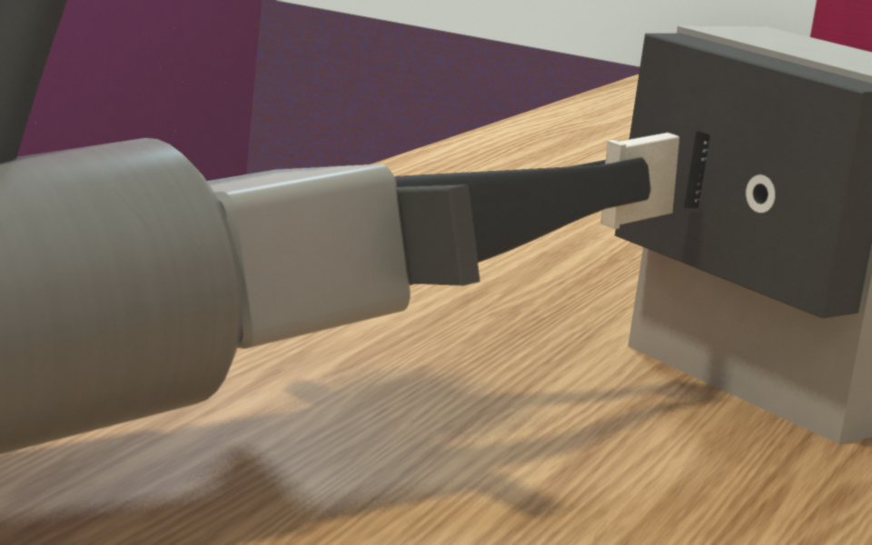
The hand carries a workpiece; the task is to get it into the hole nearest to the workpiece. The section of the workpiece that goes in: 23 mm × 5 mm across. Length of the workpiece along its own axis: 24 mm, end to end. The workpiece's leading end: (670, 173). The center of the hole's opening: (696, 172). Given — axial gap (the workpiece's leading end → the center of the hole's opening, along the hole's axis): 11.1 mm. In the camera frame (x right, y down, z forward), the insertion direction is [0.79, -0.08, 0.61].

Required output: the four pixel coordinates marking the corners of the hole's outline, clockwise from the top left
(696, 130), (710, 134), (697, 213), (683, 208)
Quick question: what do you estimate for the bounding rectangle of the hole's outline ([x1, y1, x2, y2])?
[683, 130, 710, 213]
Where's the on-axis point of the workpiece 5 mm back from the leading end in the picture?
(658, 175)
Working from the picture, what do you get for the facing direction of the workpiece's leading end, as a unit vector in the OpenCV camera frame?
[0.78, -0.18, 0.60]
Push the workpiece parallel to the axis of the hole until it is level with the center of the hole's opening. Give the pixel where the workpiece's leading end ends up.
(697, 171)
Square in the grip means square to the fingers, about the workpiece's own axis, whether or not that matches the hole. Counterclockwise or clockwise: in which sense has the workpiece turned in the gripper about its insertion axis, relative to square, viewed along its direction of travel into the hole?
Clockwise
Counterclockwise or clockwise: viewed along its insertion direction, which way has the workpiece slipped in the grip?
It has slipped clockwise in the grip.
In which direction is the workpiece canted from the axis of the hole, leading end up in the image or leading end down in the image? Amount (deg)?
6 degrees up
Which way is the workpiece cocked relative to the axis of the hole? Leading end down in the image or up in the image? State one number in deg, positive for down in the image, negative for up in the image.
-6
